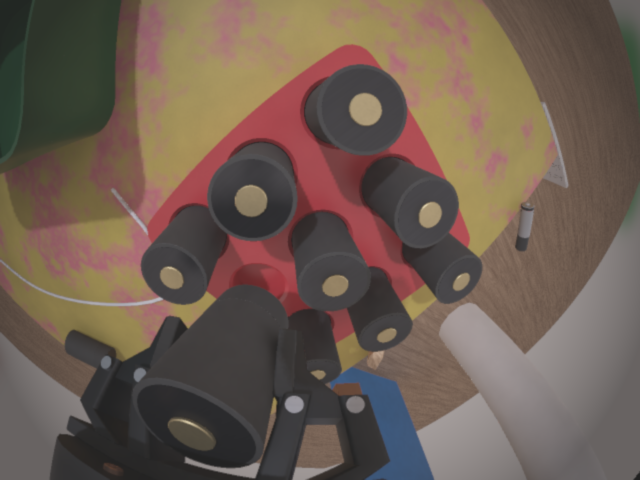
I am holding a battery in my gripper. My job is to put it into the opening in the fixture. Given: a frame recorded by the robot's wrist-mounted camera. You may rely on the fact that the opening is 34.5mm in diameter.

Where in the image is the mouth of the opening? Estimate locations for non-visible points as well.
(258, 288)

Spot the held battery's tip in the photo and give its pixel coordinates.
(250, 320)

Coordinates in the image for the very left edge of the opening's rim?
(232, 284)

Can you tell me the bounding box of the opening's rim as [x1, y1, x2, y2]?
[232, 265, 285, 307]

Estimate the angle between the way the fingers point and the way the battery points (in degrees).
33°

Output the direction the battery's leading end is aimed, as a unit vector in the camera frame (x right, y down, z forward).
[-0.01, -0.13, 0.99]

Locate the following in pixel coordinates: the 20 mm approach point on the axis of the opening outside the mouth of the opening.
(256, 309)

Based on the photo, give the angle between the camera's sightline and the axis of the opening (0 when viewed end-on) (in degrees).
39°

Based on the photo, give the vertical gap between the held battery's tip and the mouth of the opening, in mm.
50.3 mm

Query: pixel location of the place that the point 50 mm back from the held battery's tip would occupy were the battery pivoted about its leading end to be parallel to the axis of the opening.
(242, 433)

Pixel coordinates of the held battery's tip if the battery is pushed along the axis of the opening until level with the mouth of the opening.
(257, 258)

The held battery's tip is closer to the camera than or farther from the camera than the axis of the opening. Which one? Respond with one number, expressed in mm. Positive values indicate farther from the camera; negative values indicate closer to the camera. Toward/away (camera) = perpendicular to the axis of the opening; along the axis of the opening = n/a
-21.8

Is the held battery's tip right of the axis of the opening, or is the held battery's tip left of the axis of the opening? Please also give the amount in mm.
left, 2.6 mm

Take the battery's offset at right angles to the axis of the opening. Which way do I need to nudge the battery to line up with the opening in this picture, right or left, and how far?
Right, 2.6 mm

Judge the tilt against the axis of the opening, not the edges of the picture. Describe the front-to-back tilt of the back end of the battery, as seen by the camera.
Leaning toward the camera

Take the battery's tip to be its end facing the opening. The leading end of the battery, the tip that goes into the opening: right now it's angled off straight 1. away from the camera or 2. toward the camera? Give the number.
1

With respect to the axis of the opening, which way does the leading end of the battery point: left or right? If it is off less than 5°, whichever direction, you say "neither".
right

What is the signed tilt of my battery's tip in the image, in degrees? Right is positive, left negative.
11°

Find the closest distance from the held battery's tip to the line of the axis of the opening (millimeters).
22.0 mm
